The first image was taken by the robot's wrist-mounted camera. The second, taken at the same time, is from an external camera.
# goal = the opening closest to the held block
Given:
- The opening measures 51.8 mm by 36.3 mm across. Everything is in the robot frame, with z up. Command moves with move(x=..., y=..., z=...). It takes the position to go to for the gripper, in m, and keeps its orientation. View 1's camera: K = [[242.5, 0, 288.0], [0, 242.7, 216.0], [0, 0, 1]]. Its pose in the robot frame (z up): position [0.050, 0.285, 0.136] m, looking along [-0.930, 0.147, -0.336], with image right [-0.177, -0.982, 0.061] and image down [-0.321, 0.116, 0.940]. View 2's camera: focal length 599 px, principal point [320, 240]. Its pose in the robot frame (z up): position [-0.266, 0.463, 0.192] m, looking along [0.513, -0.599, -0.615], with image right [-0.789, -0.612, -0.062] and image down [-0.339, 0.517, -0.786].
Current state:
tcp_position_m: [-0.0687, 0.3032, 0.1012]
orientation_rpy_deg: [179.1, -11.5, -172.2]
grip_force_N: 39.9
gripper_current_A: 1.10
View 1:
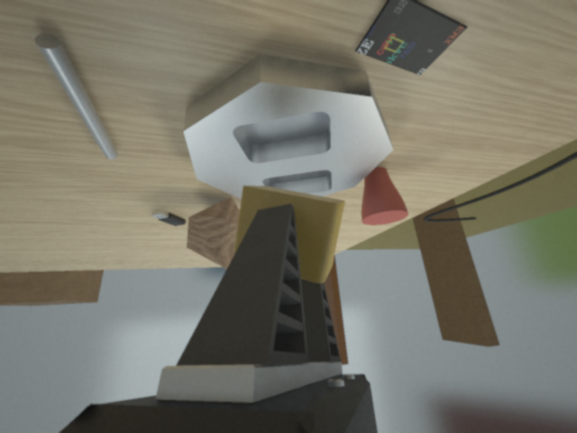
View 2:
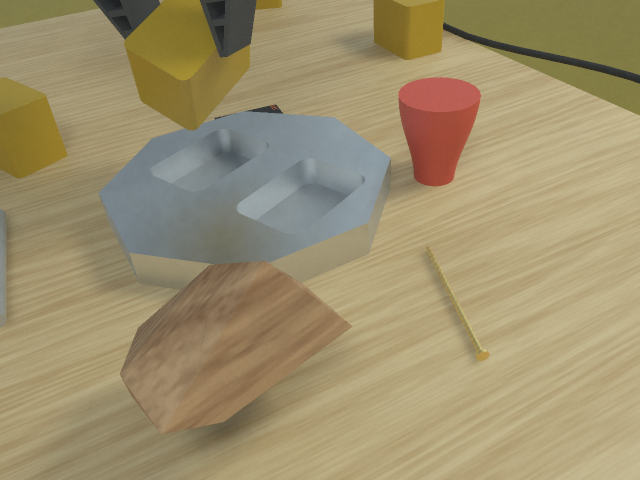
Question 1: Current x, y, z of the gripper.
[-0.0687, 0.3032, 0.1012]
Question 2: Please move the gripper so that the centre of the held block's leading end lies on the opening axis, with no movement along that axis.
move(x=-0.0741, y=0.3082, z=0.1012)
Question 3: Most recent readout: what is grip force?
39.9 N
